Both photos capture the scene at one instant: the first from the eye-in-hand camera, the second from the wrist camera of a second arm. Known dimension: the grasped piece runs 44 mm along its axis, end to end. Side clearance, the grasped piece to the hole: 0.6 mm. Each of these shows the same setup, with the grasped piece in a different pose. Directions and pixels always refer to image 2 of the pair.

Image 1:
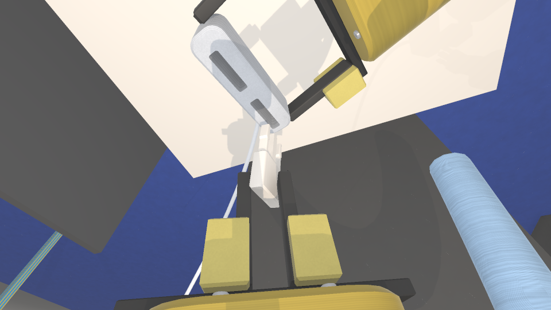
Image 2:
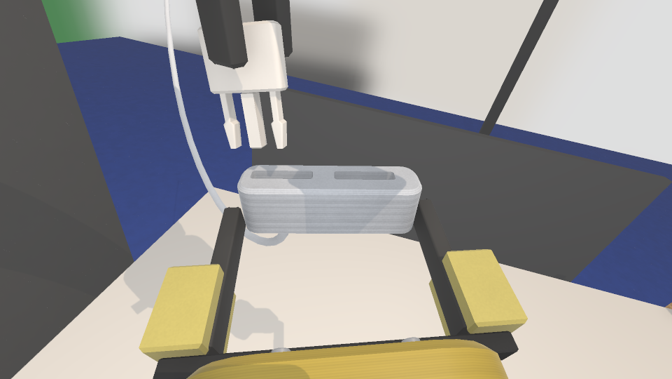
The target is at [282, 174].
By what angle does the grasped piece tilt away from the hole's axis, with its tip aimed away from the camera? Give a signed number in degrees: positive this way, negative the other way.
-13

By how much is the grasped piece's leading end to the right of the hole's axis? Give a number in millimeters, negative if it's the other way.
-8.2

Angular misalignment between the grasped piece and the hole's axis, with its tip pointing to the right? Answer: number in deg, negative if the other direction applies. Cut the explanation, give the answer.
1
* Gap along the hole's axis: 12.4 mm

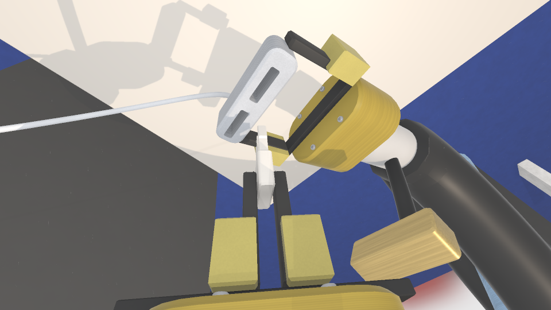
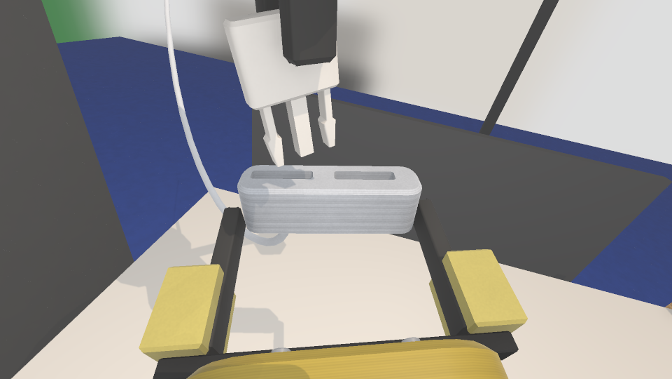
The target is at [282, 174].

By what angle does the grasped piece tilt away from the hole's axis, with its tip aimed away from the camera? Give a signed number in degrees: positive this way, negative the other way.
4

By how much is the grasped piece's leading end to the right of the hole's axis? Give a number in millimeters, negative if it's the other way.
9.4

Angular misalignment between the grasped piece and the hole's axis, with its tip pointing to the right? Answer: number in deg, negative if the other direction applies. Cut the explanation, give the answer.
6
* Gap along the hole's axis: 18.1 mm
